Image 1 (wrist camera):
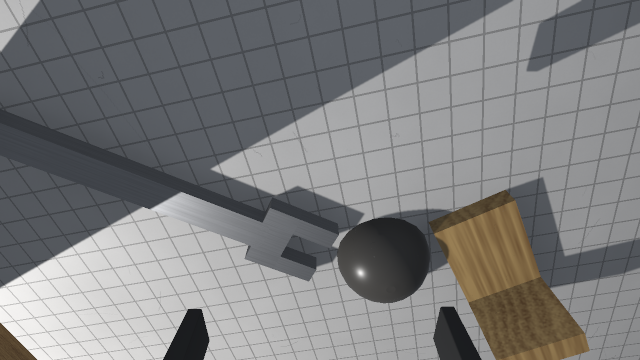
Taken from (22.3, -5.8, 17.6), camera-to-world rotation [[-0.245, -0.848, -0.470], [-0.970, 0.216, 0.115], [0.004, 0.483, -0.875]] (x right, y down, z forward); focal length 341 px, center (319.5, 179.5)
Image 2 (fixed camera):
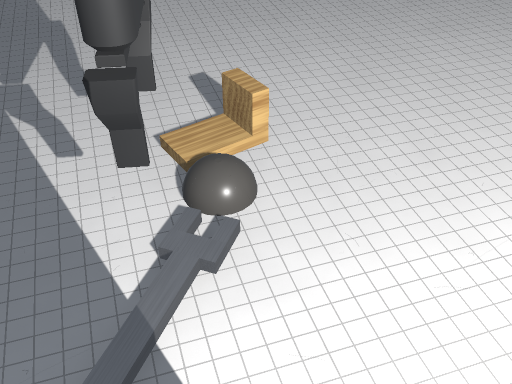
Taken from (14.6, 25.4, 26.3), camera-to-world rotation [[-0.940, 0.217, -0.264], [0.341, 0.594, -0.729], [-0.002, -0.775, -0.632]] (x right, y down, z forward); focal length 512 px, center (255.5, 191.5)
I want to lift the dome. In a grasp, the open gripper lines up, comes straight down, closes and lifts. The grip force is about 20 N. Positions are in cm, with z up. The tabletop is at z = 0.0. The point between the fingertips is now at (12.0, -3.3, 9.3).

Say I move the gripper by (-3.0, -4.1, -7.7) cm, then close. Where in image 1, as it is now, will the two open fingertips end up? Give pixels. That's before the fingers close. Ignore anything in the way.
(328, 235) and (471, 234)

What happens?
It slips out as the fingers close.
